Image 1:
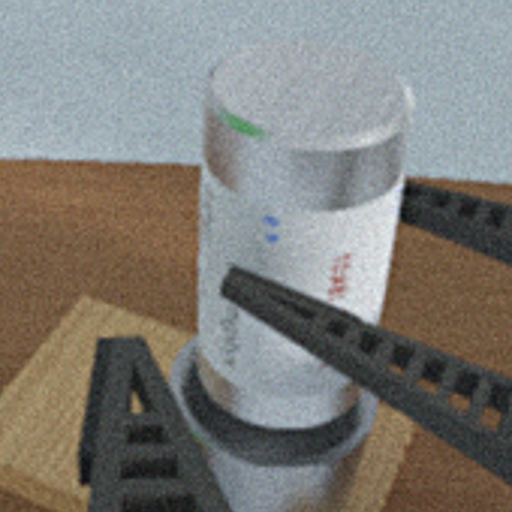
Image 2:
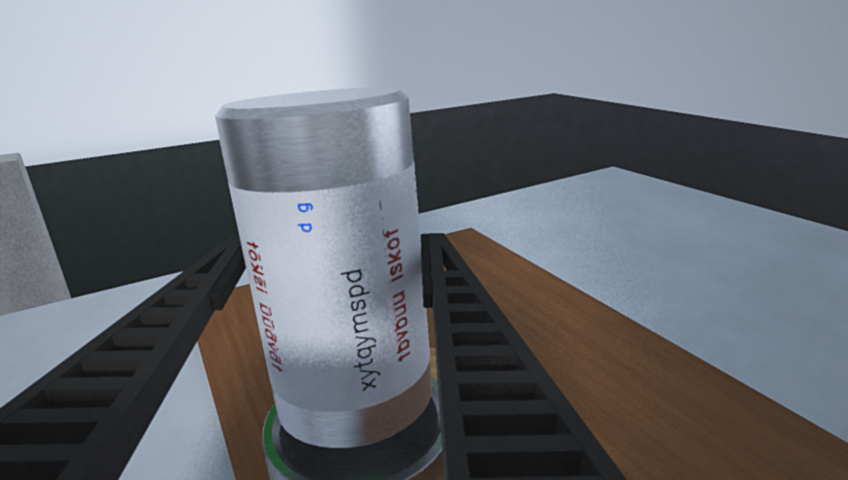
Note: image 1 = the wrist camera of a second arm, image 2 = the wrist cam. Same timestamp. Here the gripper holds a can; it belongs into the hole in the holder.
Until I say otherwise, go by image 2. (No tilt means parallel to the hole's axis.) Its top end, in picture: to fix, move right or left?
right

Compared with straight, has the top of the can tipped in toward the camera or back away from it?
It has tipped 4 degrees back away from the camera.

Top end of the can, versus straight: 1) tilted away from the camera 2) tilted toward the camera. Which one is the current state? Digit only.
1

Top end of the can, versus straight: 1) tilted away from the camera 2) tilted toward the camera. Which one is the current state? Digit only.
1

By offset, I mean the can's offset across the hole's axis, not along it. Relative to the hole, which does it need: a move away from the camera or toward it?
away
